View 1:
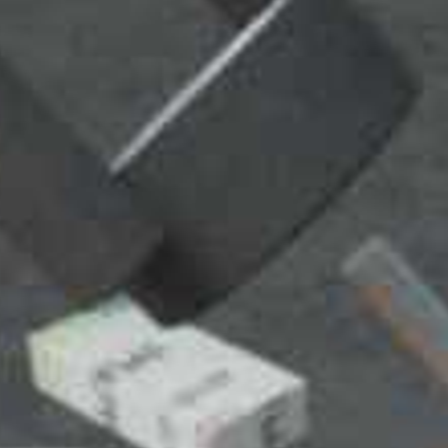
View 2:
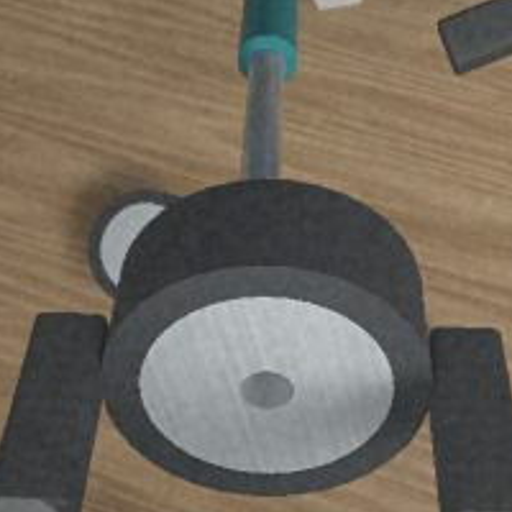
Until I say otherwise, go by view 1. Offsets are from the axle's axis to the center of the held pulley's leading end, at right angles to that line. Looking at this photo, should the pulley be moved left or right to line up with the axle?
It should be moved right.
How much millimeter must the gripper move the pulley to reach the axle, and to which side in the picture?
2.2 mm to the right
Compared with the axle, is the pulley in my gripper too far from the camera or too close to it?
It's too close to the camera.
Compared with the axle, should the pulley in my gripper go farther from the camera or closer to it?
It should go farther from the camera.
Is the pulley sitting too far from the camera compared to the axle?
No
